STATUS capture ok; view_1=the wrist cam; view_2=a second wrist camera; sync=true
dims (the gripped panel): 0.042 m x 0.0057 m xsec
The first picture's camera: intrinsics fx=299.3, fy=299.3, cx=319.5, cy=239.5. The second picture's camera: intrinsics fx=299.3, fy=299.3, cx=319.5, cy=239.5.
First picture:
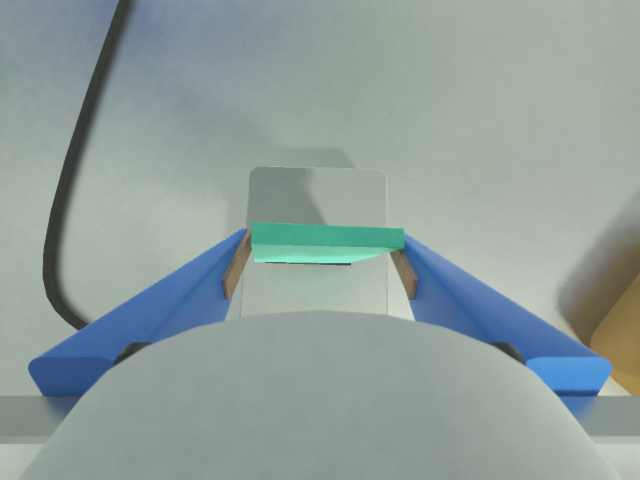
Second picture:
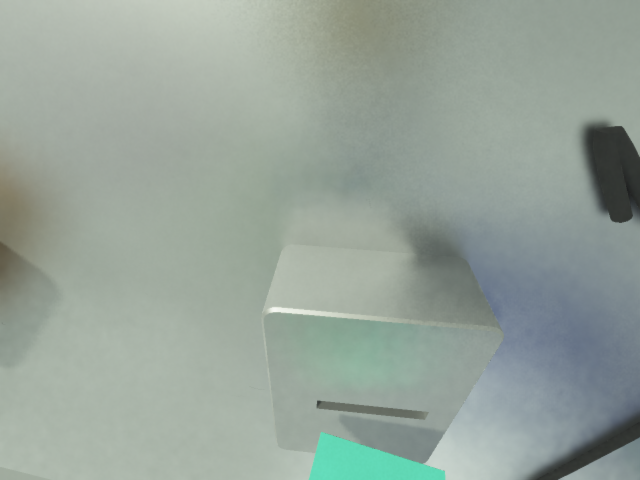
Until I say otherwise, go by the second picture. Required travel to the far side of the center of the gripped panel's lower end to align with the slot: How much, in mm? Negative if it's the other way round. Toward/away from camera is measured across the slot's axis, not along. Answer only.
0.4
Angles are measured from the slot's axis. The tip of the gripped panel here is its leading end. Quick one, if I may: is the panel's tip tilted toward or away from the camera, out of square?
Away
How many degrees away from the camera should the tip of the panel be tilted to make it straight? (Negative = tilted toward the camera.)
-1.8°
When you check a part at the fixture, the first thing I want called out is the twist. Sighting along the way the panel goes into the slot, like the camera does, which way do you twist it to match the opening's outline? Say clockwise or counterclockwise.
clockwise
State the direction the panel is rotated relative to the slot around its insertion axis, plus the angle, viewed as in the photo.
counterclockwise, 1.8°
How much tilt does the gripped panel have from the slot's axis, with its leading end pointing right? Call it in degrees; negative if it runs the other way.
11.1
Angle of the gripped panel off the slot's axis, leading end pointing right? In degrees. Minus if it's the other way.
11.1
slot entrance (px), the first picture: (308, 257)
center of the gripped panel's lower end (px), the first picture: (302, 256)
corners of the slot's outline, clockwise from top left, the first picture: (265, 250), (351, 252), (350, 265), (264, 263)
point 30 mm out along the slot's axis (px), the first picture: (305, 250)
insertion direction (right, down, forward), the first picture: [0.00, 0.16, 0.99]
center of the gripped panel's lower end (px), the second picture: (379, 453)
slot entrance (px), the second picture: (371, 410)
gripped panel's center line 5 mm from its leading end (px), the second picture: (377, 470)
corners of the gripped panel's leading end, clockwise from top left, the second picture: (321, 431), (445, 470), (440, 477), (321, 438)
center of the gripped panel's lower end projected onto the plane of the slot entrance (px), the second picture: (376, 409)
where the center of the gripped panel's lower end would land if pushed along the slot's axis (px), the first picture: (304, 259)
